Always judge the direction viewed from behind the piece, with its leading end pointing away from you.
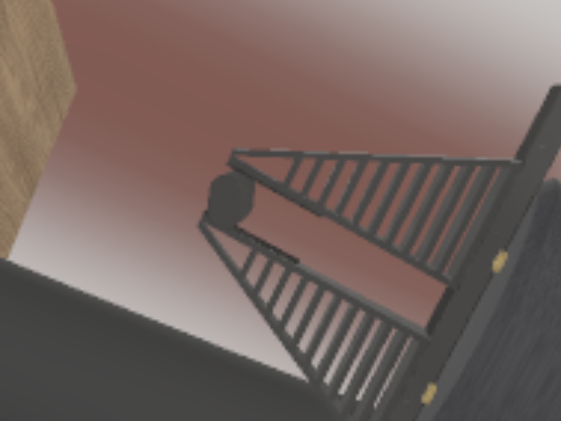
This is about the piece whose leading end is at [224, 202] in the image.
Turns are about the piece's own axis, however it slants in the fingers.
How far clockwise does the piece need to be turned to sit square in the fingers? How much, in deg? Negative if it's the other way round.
-19
